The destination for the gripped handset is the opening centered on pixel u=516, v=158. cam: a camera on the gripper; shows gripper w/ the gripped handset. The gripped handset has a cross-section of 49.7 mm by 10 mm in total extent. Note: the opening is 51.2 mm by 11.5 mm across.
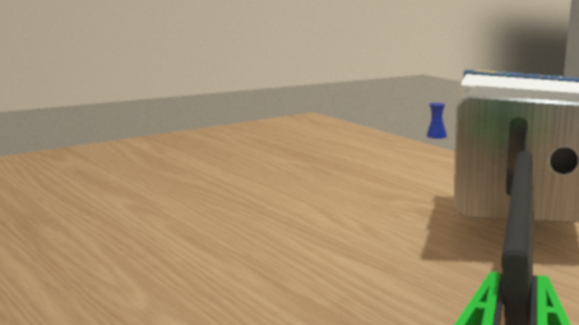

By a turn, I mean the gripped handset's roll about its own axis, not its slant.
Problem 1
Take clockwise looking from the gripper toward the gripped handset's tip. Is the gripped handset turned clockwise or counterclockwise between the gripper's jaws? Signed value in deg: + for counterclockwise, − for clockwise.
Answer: 6
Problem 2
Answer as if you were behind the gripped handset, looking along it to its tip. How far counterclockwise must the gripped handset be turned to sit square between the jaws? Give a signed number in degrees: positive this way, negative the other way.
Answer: -6
